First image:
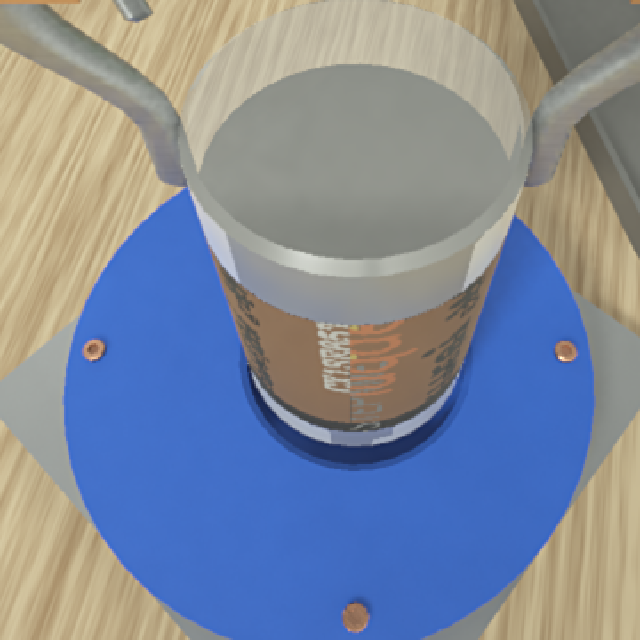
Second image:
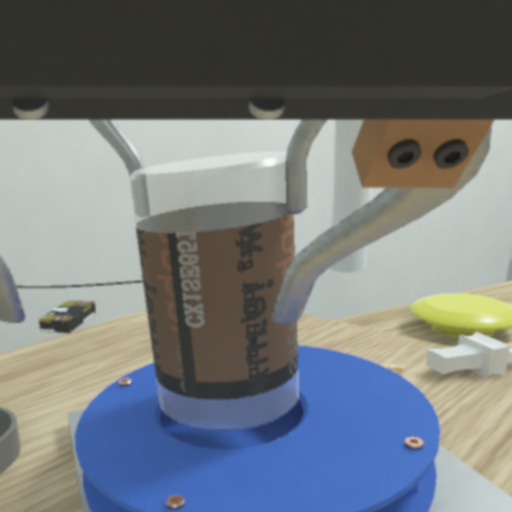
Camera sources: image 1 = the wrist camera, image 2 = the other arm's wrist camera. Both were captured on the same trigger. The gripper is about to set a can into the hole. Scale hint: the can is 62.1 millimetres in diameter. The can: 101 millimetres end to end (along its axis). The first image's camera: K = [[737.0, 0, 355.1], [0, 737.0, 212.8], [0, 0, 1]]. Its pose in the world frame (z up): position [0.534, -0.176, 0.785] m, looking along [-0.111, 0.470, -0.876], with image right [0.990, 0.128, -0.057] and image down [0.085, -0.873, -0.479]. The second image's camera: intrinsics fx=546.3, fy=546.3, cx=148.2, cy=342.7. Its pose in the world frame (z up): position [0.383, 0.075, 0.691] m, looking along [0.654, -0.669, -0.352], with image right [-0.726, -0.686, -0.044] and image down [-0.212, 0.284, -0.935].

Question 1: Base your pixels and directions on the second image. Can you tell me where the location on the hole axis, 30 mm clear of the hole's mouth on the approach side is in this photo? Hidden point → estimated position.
(224, 346)
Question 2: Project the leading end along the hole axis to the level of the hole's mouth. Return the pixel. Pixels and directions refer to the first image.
(355, 347)
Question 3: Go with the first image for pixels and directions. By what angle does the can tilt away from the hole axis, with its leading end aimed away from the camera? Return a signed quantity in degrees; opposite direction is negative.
0
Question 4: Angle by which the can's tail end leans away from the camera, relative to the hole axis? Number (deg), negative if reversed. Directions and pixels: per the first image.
0
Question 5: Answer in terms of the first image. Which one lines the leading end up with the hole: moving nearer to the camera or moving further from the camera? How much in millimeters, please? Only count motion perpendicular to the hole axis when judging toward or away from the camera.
Nearer, 1.2 mm
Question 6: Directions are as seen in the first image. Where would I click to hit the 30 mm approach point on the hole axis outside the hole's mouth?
(355, 307)
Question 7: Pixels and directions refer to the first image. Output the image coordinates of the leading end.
(355, 339)
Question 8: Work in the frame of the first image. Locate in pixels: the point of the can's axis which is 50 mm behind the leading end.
(355, 256)
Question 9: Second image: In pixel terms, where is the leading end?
(227, 396)
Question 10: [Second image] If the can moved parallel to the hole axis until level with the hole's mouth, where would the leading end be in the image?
(228, 408)
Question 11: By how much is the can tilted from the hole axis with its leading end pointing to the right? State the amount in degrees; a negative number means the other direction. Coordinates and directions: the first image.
0
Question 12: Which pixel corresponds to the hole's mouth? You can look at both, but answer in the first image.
(356, 350)
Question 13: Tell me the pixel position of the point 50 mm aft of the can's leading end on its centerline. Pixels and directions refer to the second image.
(219, 290)
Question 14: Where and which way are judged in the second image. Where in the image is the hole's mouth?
(229, 406)
